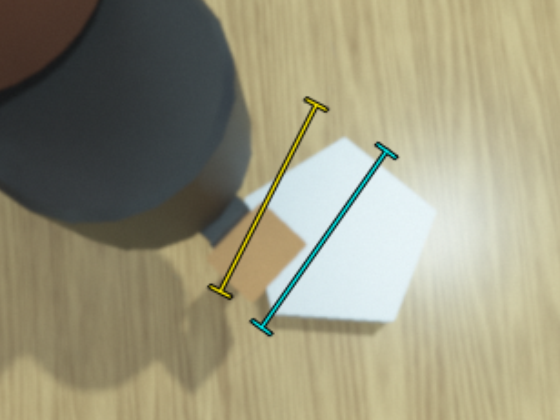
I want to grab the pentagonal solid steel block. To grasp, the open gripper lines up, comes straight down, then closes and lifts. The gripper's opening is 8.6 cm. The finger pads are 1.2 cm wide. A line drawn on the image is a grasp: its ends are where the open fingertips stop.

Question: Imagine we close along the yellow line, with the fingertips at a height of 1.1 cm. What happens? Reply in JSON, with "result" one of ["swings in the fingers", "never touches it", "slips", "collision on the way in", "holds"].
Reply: {"result": "slips"}
